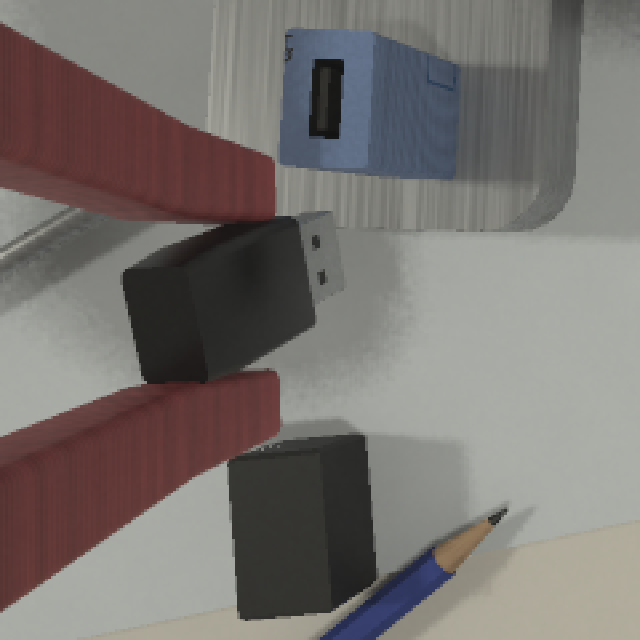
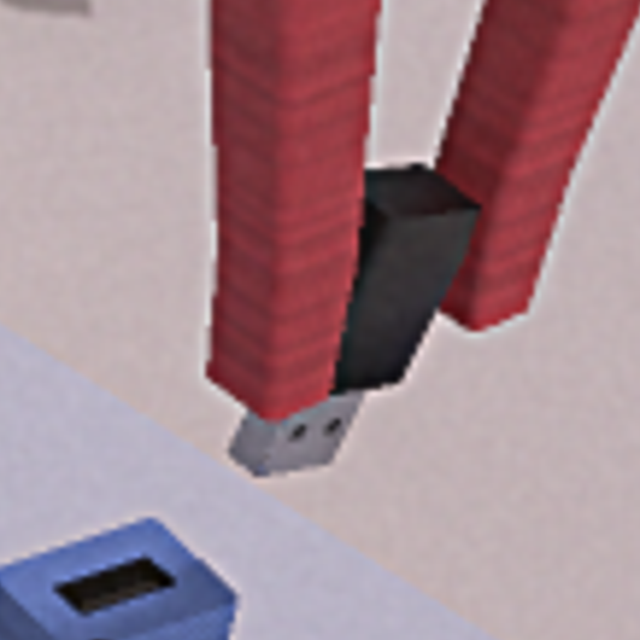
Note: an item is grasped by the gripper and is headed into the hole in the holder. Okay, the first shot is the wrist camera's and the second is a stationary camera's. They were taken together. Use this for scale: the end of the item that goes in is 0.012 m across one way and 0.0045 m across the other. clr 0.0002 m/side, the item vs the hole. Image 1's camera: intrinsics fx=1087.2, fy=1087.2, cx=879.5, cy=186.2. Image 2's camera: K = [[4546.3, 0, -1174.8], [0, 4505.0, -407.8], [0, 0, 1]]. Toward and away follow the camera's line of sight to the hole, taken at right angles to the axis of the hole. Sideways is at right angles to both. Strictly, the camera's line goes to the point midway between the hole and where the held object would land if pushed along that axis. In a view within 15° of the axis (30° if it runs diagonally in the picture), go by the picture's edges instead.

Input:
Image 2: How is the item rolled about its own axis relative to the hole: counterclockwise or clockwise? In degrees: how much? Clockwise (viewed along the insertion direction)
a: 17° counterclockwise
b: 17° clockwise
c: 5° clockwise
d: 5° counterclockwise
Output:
d
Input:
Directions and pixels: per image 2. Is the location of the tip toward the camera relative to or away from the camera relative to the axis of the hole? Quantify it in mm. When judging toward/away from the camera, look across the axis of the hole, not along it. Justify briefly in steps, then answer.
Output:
Image 2: tip at (277, 459), hole at (115, 585)
Image 1: tip at (325, 250), hole at (326, 98)
Let g be the gap along the axis, d the offset away from image 2's camera, and s the offset to the right in image 2
s ≈ 12.7 mm
In image 2 it looks 17.0 mm out along the axis: 0.77 g + 0.64 d - 0.01 s = 17.0
In image 1 it looks -5.0 mm out along the axis: 0.48 g - 0.71 d + 0.51 s = -5.0
Solving: g = 5.6 mm, d = 20.0 mm
So: away, 20.0 mm
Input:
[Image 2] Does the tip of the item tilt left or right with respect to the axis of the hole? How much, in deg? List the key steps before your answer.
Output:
Tip at (277, 459)
30 mm back along its center line: (393, 226)
If it were straight, that would be at (332, 232)
The difference has a component of 58.9 px right
At about 10.5 px/mm, that's 58.9 / 10.5 = 5.6 mm
Its back end leans asin(5.6 / 30) = 11° that way, so its tip points left
So: left, 11°
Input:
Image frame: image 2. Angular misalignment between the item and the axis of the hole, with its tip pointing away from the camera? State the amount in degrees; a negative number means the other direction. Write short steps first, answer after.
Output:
If it were straight, the item would be seen about 52° from end-on
It's seen about 63° from end-on
Its back end leans 63 - 52 = 11° away from the camera, so its tip points toward the camera
So: -11
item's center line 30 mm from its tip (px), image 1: (190, 315)
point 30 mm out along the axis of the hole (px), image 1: (201, 68)
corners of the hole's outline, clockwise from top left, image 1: (313, 58), (344, 58), (339, 138), (308, 137)
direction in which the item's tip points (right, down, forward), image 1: [0.05, -0.21, 0.98]
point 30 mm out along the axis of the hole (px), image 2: (165, 357)
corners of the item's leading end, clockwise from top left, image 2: (224, 453), (299, 440), (330, 466), (255, 480)
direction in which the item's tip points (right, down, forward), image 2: [-0.26, 0.88, 0.41]
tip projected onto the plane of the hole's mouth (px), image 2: (267, 501)
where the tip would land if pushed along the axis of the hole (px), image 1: (345, 249)
